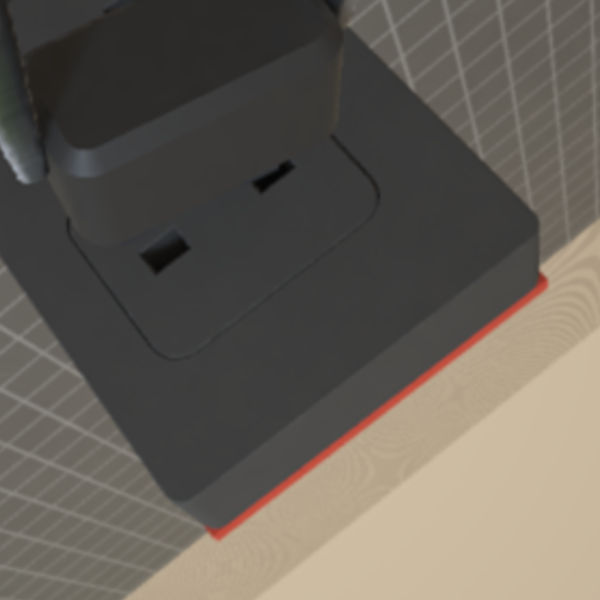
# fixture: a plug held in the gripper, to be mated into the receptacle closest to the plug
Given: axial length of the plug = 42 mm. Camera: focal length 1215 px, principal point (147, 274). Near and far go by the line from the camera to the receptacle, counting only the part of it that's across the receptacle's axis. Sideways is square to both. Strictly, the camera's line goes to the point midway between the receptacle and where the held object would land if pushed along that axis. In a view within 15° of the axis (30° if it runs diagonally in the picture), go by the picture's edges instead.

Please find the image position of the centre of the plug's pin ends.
(195, 199)
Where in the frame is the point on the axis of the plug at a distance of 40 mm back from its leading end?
(176, 53)
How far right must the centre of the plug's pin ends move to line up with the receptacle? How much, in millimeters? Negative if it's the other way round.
2
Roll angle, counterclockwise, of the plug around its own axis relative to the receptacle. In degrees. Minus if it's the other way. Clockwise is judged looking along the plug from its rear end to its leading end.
-7
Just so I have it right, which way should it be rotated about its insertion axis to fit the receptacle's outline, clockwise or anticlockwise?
Anticlockwise
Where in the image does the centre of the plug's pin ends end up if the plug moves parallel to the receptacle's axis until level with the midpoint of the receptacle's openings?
(206, 217)
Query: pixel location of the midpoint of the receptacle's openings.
(217, 209)
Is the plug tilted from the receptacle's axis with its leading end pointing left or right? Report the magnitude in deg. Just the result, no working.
left, 11°
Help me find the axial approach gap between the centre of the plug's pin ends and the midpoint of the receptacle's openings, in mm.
8 mm
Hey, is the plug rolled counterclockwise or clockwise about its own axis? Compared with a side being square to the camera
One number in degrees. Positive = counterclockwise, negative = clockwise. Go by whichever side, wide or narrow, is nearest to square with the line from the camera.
21
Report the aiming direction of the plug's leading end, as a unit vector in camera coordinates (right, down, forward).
[0.10, 0.42, 0.90]
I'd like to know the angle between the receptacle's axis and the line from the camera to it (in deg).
28°
